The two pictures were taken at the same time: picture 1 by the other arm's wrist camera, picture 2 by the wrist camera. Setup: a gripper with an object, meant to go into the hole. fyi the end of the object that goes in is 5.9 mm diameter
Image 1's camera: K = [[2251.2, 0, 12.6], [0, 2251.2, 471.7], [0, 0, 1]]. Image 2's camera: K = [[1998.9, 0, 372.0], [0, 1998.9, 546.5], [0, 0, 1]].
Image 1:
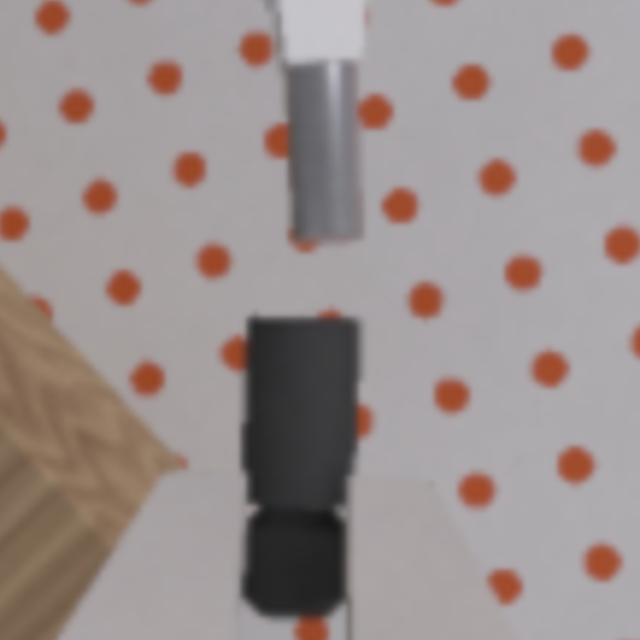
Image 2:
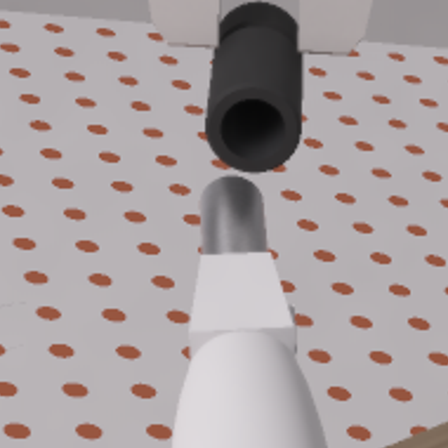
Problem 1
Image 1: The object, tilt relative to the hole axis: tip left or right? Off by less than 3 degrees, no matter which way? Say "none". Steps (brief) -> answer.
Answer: Tip at (327,239)
10 mm back along its center line: (322,117)
If it were straight, that would be at (332,115)
The difference has a component of 9.5 px left
At about 12.39 px/mm, that's 9.5 / 12.39 = 0.8 mm
Its back end leans asin(0.8 / 10) = 5° that way, so its tip points right
Answer: Right
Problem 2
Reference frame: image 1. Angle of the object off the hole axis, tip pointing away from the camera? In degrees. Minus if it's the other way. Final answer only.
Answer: -6
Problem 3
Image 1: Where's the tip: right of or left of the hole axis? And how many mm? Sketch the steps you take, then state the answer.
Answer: Tip at (327,239), hole at (303,317)
Gap along the axis ≈ 6.4 mm
Pushed straight in, it lands at (324,318)
Its miss has a component of 20.9 px right
Scale that way ≈ 12.5 px/mm
Offset = 20.9 / 12.5 = 1.7 mm
Answer: 1.7 mm right
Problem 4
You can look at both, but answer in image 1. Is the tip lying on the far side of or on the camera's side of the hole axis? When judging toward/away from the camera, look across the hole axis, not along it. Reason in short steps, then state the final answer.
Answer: Image 1: tip at (327,239), hole at (303,317)
Image 2: tip at (231,202), hole at (253,129)
Let g be the gap along the axis, d the offset away from image 1's camera, and s the offset to the right in image 1
s ≈ 1.7 mm
In image 1 it looks 6.4 mm out along the axis: 1.0 g - 0.01 d = 6.4
In image 2 it looks 6.8 mm out along the axis: 0.39 g + 0.92 d + 0.03 s = 6.8
Solving: g = 6.4 mm, d = 4.6 mm
Answer: Far side
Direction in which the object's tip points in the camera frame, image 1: [0.03, 1.00, -0.05]
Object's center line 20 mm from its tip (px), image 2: (240,324)
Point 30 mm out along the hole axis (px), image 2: (243,274)
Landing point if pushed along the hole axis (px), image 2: (233,173)
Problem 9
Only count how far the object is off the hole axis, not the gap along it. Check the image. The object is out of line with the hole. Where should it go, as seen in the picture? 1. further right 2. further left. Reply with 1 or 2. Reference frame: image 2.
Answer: 1
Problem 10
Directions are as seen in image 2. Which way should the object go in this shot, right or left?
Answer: It should go right.
